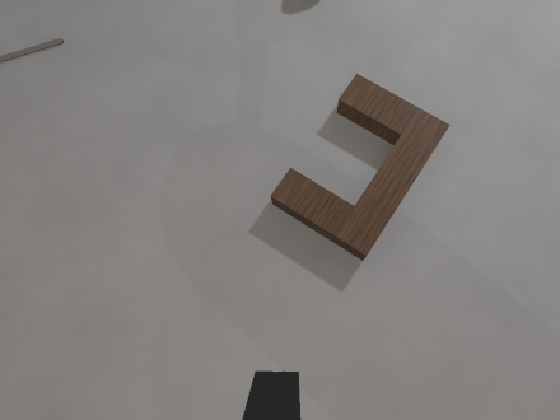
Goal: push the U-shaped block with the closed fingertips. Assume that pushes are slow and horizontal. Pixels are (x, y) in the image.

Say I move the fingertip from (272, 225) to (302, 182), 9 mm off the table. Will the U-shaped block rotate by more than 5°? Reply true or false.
true
